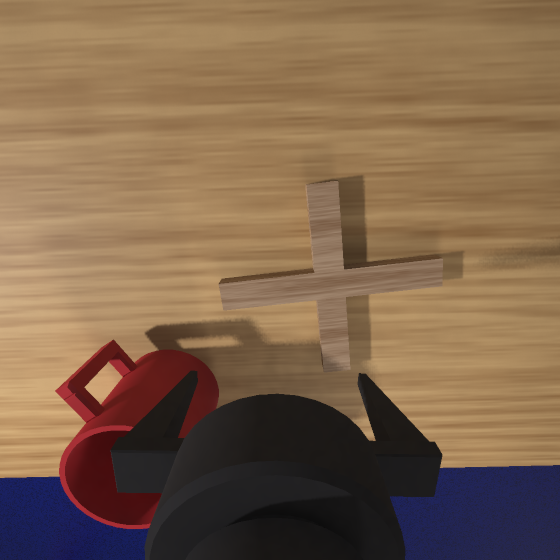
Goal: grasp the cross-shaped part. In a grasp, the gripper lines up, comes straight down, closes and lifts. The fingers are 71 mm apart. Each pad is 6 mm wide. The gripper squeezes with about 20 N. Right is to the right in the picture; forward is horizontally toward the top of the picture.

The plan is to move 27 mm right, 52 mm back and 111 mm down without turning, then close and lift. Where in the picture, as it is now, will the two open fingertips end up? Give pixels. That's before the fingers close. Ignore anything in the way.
(268, 354) and (356, 355)

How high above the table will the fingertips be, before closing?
8 mm

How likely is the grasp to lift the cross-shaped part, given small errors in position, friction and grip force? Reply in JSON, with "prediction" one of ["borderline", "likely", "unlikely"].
{"prediction": "likely"}

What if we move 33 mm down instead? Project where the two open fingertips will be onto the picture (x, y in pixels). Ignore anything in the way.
(212, 341) and (344, 343)

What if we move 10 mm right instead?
(220, 376) and (381, 378)
